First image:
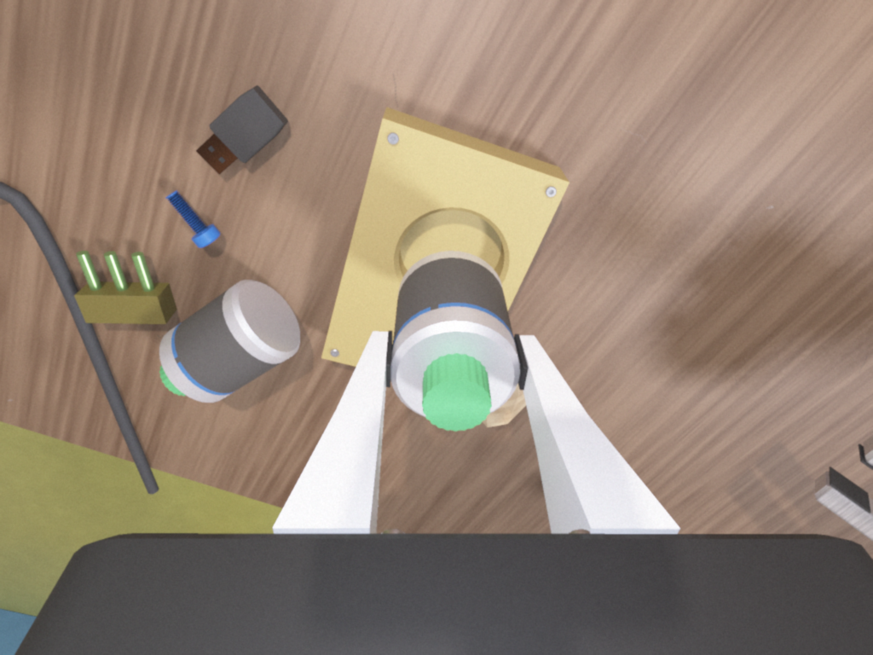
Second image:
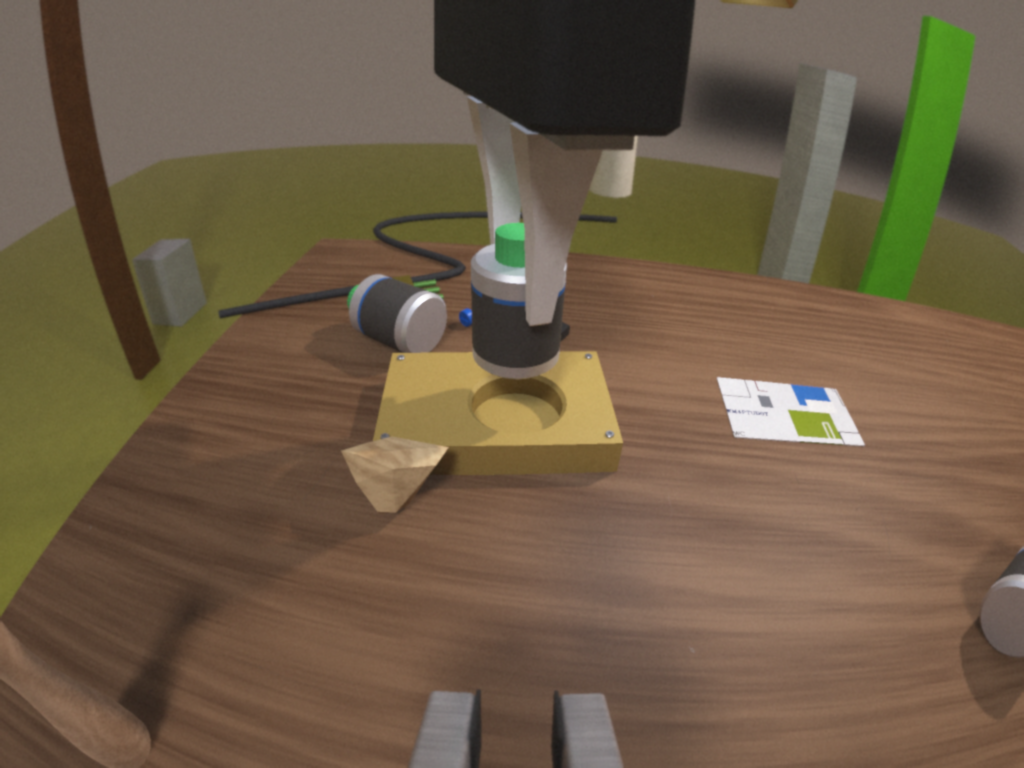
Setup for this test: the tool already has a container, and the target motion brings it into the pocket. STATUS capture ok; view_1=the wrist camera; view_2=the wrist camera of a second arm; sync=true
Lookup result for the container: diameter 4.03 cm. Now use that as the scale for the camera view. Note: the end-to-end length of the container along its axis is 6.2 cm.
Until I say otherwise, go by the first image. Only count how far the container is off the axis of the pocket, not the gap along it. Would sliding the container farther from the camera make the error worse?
Yes
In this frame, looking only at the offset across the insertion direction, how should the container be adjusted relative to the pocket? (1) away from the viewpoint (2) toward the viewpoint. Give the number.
2
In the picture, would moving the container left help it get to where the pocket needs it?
No
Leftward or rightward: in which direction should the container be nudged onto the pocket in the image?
Rightward
